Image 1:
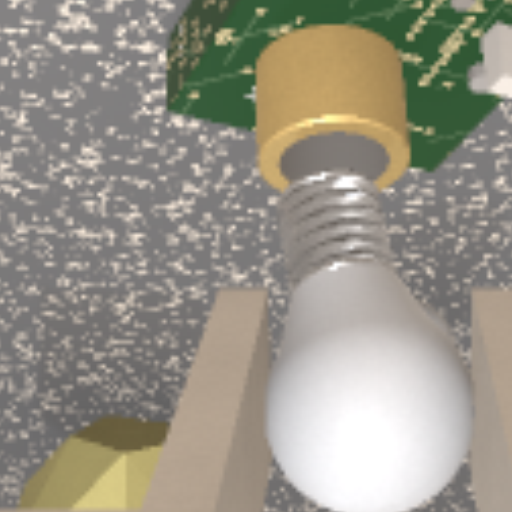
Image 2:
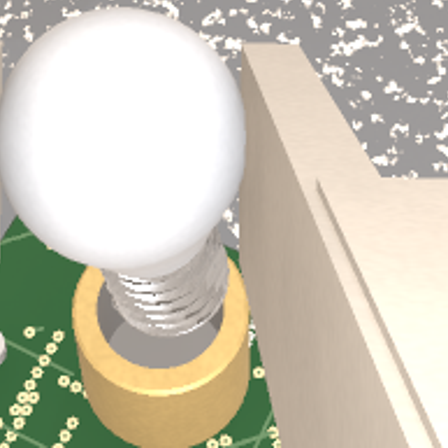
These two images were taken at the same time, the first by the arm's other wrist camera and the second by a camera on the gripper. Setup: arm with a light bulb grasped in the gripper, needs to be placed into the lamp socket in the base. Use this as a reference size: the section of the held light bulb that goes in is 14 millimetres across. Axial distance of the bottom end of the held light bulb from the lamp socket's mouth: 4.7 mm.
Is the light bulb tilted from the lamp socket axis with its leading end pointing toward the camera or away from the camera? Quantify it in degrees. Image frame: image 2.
Toward, 1 degree
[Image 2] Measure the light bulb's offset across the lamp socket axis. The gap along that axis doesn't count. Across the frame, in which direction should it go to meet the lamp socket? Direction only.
left
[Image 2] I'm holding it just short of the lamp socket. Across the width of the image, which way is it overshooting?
To the right.
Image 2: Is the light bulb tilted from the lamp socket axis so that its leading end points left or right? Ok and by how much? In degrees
Right, 7 degrees
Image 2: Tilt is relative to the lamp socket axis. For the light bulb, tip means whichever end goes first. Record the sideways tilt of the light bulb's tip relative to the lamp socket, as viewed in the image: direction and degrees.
Right, 7°
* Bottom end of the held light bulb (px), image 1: (325, 196)
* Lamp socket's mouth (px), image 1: (334, 163)
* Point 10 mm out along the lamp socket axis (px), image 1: (338, 229)
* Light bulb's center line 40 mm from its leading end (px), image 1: (386, 489)
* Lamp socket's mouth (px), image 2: (160, 306)
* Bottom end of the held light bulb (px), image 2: (170, 281)
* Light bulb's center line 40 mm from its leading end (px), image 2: (101, 77)
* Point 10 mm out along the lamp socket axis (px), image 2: (156, 263)
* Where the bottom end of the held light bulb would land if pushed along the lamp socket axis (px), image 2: (172, 302)
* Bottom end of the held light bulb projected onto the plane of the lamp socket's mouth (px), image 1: (324, 166)
